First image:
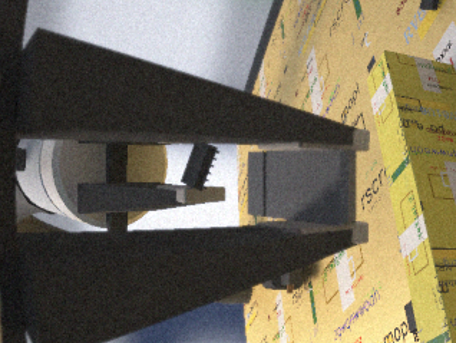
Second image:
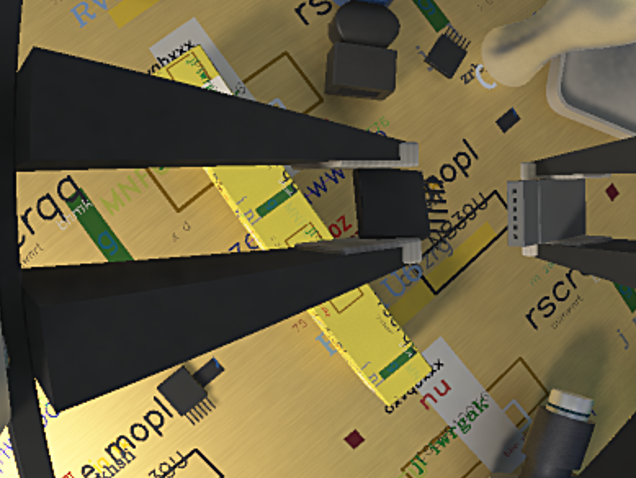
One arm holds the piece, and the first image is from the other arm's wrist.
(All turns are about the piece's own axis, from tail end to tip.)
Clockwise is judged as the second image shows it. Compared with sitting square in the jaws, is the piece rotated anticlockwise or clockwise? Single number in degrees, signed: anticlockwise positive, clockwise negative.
19
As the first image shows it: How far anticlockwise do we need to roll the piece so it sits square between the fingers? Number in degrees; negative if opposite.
19
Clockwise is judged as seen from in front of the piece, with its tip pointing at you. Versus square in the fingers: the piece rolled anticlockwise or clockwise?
clockwise
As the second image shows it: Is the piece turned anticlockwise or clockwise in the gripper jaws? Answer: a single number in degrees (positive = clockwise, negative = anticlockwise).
-19
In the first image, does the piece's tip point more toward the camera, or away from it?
toward
